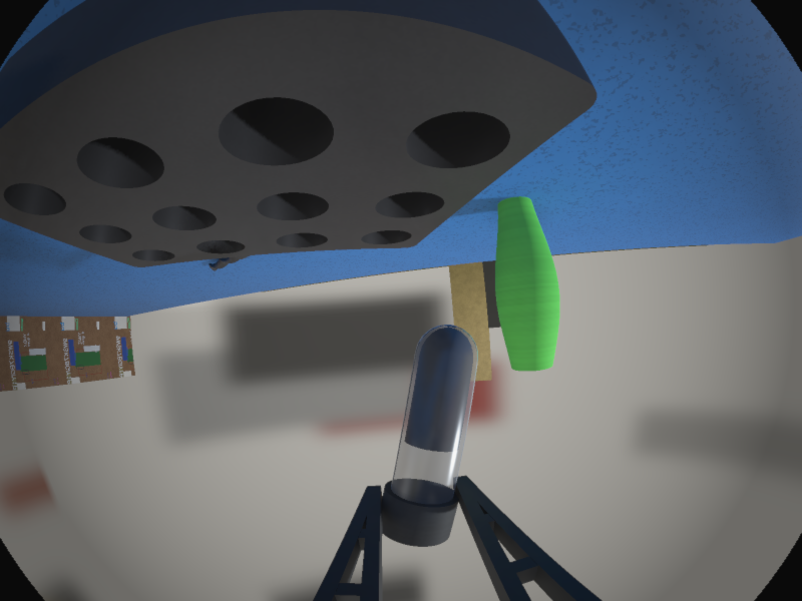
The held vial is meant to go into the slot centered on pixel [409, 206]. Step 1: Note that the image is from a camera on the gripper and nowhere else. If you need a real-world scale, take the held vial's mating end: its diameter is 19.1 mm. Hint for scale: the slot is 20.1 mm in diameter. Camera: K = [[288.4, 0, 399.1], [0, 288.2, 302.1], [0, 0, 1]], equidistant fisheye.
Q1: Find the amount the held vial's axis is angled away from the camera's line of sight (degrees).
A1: 78 deg

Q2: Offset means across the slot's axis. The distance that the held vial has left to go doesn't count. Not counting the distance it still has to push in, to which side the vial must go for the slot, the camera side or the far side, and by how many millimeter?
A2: To the camera side, 10 mm.

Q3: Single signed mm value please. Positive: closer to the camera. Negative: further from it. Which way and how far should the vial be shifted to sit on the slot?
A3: 10

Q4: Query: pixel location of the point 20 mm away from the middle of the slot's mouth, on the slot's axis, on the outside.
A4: (416, 273)

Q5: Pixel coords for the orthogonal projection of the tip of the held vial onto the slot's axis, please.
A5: (420, 330)

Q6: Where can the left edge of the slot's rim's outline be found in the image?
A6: (375, 210)

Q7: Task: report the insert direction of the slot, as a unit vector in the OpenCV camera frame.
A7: [-0.08, -1.00, 0.05]

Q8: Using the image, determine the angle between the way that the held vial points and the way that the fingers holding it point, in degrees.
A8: 79 deg

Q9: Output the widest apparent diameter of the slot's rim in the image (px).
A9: 69 px

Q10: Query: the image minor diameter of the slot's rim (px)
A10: 25 px

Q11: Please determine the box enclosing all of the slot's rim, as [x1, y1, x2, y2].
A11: [375, 191, 444, 217]

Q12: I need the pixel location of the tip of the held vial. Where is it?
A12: (450, 325)

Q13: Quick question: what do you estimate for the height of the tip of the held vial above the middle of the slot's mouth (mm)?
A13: 35 mm

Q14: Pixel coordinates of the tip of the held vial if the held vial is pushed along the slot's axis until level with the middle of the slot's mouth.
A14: (439, 214)

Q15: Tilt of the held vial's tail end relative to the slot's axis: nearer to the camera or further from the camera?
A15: Nearer

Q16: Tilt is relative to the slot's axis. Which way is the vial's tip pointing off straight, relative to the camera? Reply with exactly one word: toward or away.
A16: away

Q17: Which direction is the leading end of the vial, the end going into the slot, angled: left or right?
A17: right

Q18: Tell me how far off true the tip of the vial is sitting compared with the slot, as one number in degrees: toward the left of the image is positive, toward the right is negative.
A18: -13°

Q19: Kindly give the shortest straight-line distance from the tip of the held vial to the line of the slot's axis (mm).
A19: 13 mm
